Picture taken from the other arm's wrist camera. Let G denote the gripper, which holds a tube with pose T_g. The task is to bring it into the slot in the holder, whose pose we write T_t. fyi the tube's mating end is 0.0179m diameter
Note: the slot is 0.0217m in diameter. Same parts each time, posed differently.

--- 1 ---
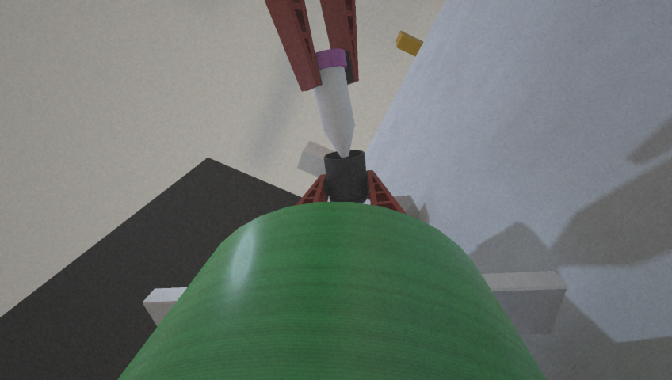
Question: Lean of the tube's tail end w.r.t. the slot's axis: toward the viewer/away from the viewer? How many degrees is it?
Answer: 5° away

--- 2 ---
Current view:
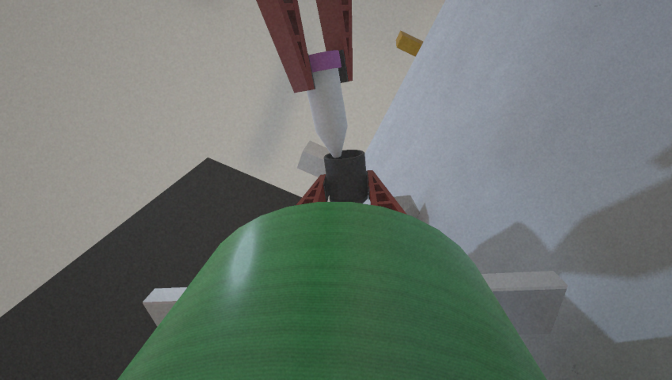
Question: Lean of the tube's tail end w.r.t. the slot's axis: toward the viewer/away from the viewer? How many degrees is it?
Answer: 3° toward

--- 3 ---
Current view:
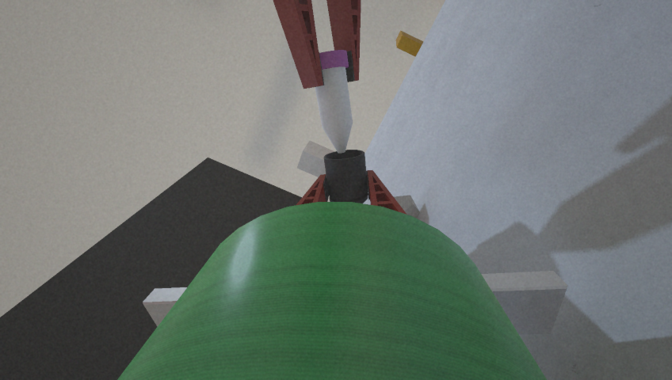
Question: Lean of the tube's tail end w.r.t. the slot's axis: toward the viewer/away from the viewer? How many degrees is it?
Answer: 0°

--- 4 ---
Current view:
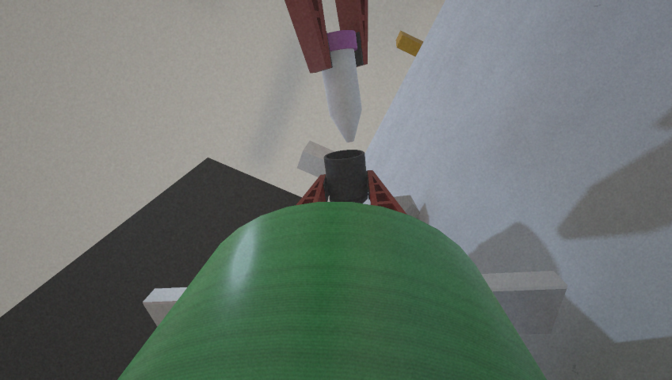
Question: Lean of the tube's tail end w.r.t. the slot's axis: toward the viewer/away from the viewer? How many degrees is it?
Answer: 0°

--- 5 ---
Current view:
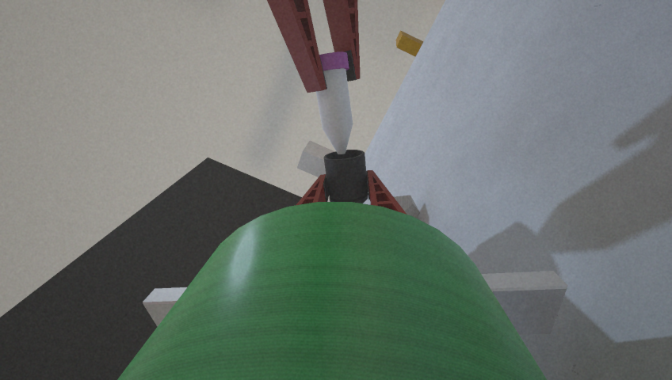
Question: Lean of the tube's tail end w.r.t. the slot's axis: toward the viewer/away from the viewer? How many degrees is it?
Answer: 2° away

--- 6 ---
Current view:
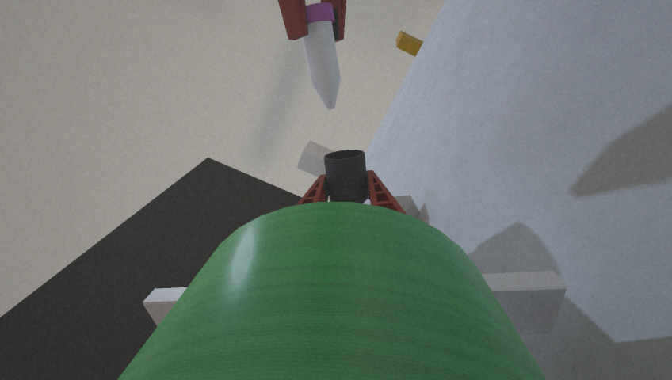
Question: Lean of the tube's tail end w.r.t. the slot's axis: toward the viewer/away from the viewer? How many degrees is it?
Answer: 4° toward

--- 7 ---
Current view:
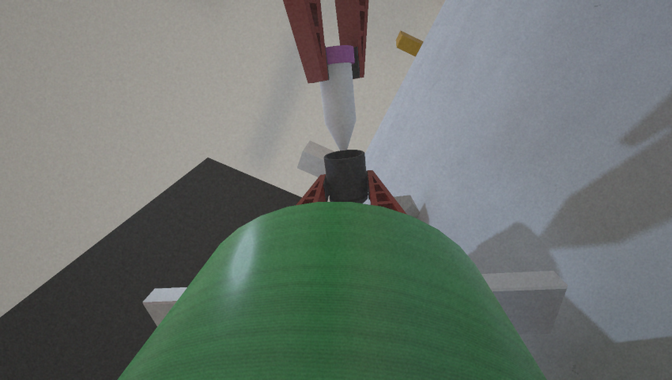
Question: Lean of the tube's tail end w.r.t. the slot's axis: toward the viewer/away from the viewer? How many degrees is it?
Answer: 0°

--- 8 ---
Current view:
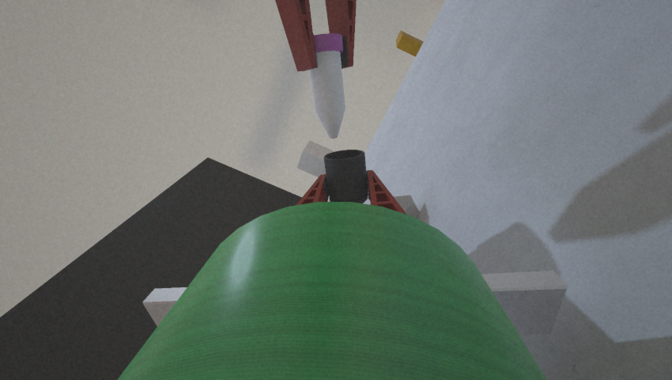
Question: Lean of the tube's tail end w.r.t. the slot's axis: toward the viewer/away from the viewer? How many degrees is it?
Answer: 0°
